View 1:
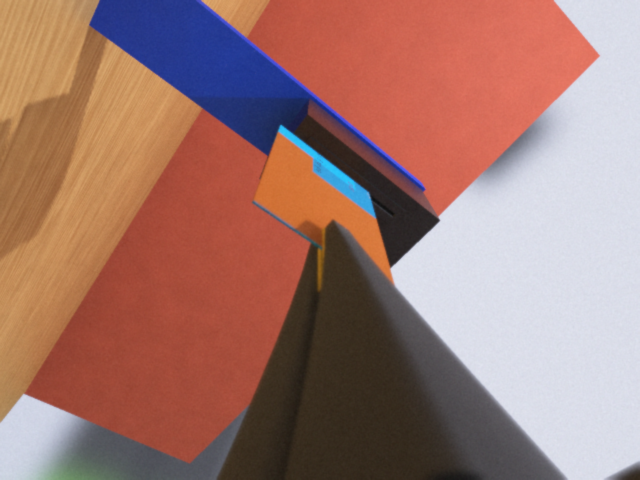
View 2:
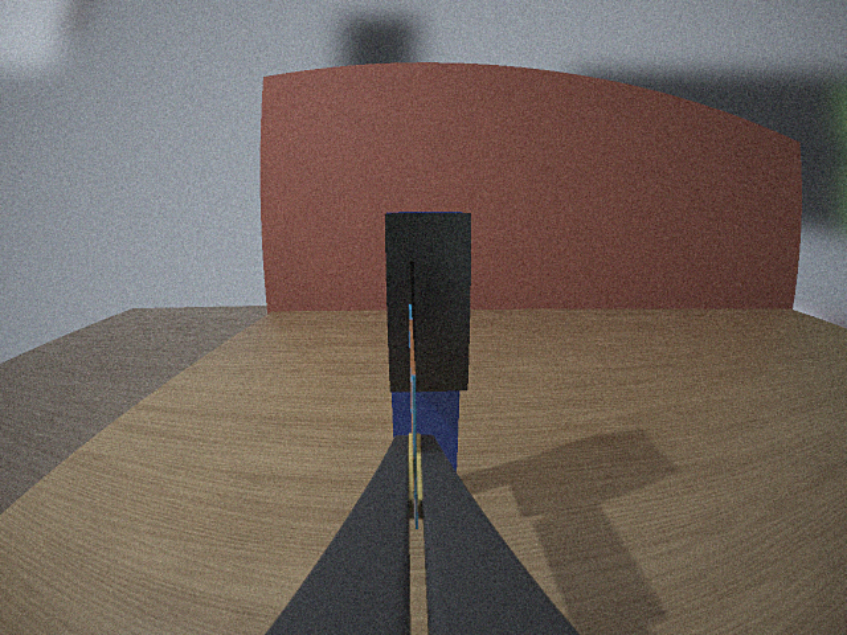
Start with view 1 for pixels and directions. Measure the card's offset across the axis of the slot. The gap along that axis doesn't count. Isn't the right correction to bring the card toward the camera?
No
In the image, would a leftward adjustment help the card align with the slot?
No
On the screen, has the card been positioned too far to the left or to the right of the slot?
It has been positioned too far to the left.
